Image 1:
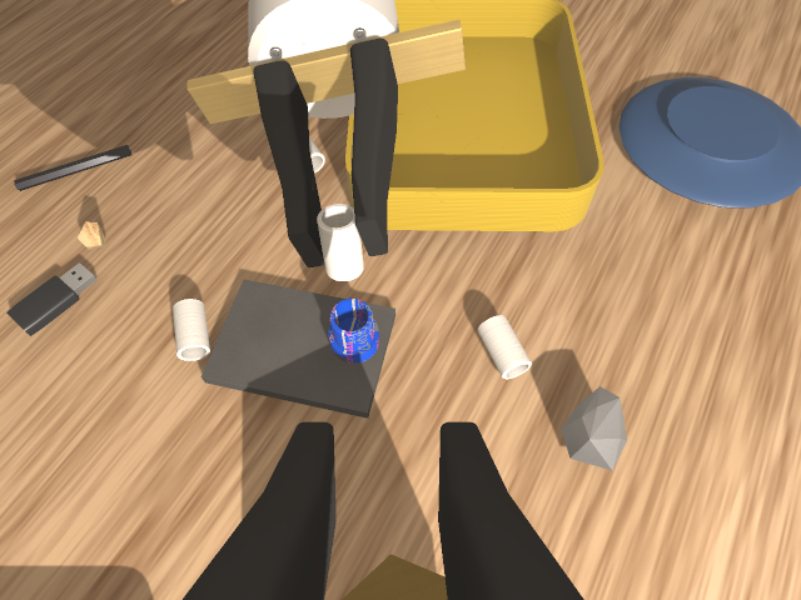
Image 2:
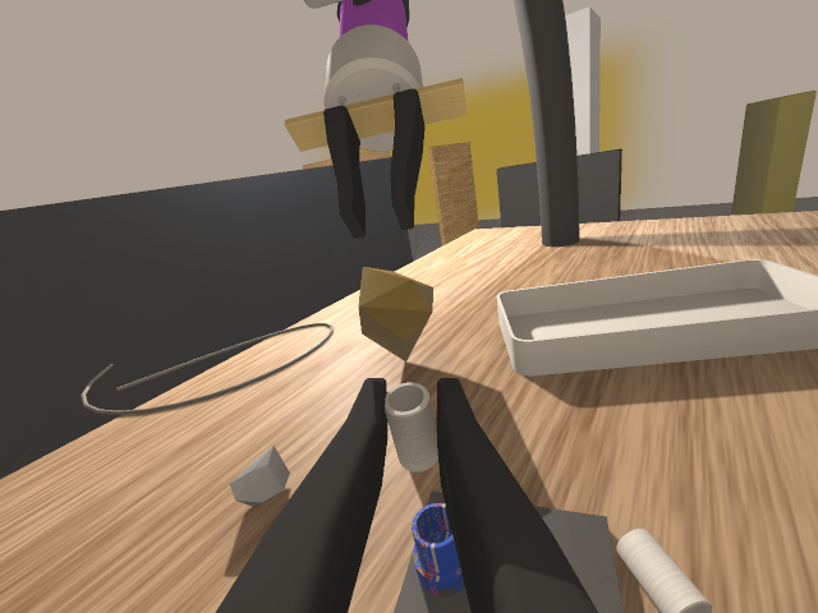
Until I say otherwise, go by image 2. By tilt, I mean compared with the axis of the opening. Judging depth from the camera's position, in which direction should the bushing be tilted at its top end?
Away from the camera's position

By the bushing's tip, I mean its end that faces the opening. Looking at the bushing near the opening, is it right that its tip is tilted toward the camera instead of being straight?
No
